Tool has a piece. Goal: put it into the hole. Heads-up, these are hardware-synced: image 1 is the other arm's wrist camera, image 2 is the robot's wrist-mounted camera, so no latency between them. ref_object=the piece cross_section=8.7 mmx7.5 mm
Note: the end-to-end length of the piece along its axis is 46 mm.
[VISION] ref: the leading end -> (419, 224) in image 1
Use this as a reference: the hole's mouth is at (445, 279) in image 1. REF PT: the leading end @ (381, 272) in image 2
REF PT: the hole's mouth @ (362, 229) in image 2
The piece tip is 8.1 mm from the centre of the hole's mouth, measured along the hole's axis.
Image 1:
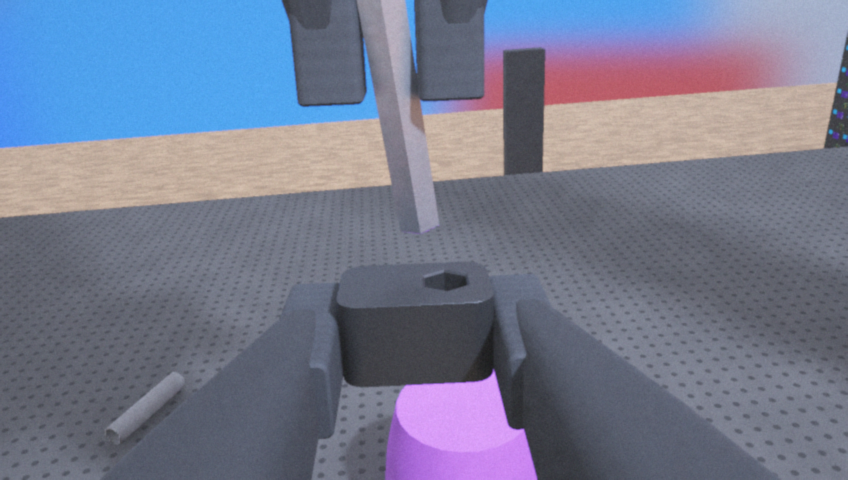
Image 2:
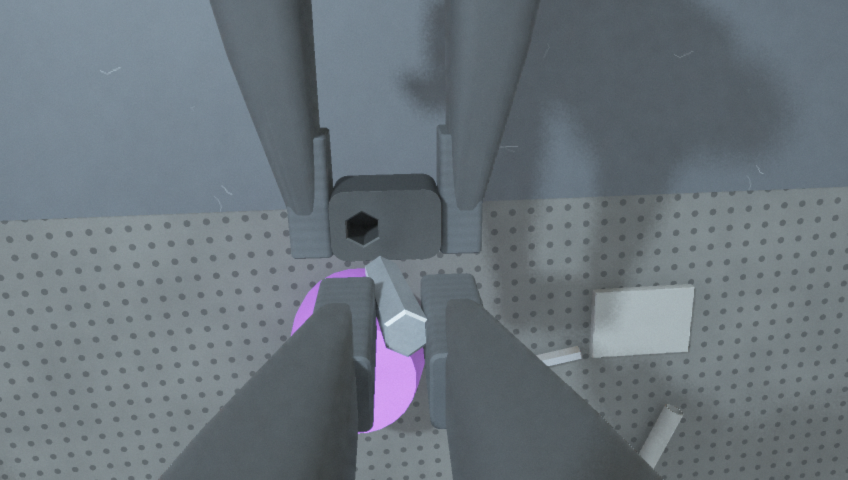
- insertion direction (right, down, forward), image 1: [0.04, 0.93, 0.35]
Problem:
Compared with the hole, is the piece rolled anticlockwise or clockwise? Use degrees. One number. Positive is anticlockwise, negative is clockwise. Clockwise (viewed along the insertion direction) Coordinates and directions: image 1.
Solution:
+2
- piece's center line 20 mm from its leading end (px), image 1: (402, 127)
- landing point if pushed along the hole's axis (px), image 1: (420, 263)
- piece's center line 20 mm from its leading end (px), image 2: (390, 294)
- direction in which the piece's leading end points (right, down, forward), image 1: [0.15, 0.85, 0.50]
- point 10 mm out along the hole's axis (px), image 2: (361, 243)
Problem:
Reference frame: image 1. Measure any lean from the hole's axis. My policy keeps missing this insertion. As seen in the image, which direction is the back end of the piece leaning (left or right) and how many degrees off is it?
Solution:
Left, 6 degrees
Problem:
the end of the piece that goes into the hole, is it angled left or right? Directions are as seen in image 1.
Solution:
right
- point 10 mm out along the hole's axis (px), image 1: (444, 229)
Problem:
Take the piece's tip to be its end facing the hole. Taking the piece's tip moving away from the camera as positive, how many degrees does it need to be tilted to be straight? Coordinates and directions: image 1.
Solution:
-10°
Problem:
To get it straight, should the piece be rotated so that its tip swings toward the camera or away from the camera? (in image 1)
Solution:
Toward the camera
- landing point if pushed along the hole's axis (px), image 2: (381, 260)
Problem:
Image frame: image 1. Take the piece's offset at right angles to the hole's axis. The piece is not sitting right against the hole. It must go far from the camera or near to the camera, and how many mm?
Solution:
Near to the camera, by 8.3 mm.
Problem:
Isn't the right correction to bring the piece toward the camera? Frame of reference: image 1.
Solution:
Yes
